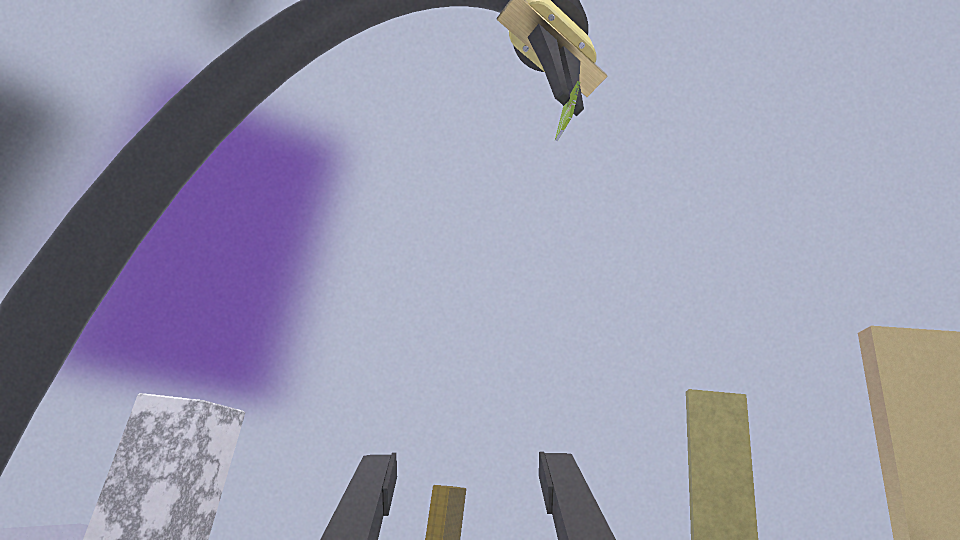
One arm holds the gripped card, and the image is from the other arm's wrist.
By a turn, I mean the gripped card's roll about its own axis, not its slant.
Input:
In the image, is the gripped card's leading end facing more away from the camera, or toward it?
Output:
Toward
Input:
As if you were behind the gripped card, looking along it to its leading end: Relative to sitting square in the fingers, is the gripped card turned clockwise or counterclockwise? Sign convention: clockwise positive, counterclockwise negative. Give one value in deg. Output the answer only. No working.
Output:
21
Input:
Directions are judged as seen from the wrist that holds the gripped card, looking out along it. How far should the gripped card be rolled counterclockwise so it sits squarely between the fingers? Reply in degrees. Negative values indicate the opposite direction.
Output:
21
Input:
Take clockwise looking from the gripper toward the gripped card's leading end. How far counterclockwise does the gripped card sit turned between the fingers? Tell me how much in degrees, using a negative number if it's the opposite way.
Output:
-21
